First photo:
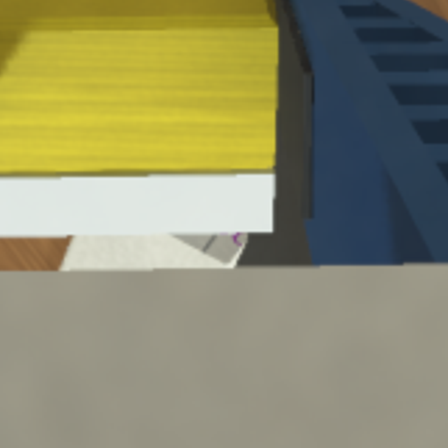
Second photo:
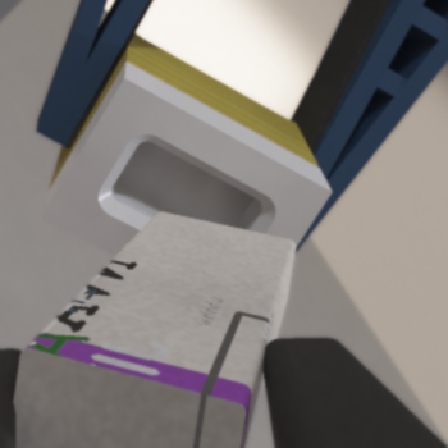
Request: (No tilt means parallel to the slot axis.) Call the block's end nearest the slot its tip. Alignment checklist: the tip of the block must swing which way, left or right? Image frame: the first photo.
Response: left

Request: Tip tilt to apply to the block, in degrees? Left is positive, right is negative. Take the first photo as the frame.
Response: +19.6°

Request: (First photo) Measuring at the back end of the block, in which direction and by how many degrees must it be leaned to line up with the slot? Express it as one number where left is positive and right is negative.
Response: -19.6°

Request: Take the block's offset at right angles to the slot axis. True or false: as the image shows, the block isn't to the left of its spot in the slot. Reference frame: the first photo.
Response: True

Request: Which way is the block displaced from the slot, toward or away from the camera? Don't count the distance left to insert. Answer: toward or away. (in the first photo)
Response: away

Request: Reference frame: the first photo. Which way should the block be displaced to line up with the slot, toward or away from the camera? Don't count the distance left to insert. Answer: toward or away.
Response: toward

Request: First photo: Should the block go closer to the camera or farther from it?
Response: Closer
